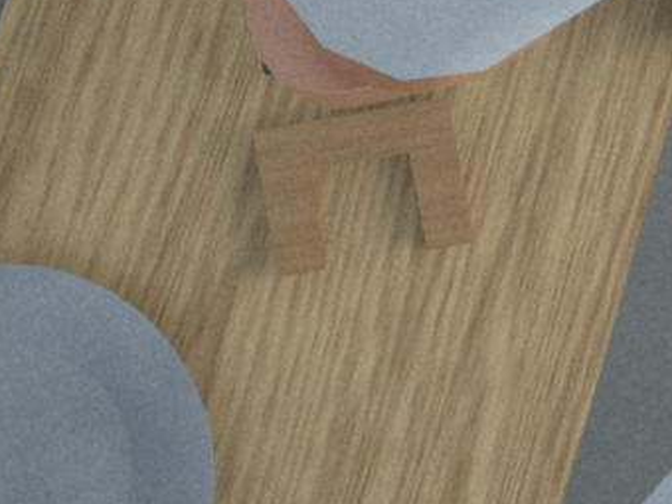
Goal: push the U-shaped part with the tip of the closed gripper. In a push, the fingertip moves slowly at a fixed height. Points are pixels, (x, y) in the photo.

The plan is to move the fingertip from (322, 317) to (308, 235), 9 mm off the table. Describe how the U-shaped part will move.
It slides, and turns clockwise by about 15° (seen from above).
